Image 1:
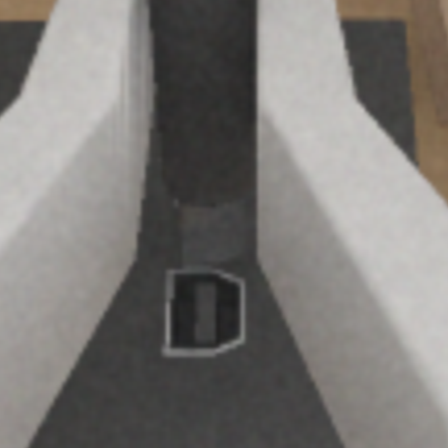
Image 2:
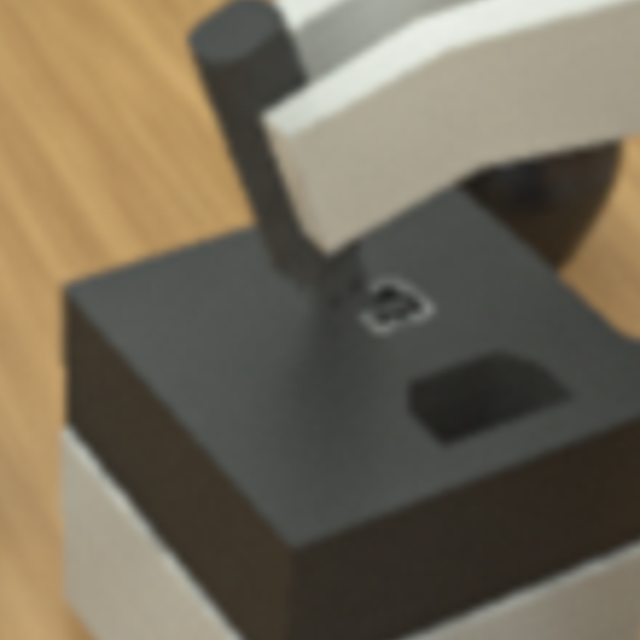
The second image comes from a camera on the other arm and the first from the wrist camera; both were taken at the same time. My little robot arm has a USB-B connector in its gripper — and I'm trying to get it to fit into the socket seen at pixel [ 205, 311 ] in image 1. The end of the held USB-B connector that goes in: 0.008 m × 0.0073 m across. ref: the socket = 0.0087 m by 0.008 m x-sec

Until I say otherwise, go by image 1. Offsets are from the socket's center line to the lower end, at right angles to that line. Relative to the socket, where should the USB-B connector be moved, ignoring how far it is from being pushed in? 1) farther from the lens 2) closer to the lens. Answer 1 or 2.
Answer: 2

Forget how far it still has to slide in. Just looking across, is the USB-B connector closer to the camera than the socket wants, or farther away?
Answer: farther away

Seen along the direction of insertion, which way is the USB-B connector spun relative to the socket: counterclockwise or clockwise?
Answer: It's spun counterclockwise.

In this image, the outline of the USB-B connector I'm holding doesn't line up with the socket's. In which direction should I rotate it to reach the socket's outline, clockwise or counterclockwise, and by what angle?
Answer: Clockwise, 9°.

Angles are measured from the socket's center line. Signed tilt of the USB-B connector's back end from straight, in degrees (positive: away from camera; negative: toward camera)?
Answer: +20°

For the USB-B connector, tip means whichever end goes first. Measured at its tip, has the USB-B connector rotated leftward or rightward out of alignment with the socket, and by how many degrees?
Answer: Leftward, 4°

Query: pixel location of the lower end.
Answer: (211, 235)

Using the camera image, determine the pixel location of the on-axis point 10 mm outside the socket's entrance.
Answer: (201, 286)

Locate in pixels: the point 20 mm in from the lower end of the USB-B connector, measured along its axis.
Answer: (206, 113)

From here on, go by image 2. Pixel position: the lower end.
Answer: (337, 309)

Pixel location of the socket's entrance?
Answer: (388, 303)

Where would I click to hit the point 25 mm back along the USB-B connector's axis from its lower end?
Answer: (292, 182)

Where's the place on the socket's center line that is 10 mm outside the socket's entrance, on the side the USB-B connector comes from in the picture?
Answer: (394, 245)

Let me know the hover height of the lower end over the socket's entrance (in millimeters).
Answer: 1.5

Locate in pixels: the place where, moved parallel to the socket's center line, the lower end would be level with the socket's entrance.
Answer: (337, 318)

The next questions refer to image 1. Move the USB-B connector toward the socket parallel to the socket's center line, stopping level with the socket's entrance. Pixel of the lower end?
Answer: (212, 239)

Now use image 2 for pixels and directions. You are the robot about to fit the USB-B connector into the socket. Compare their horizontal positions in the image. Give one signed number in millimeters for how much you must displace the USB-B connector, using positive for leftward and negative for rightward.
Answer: -6.9 mm

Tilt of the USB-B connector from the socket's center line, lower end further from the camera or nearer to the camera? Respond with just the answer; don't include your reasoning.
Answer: Further
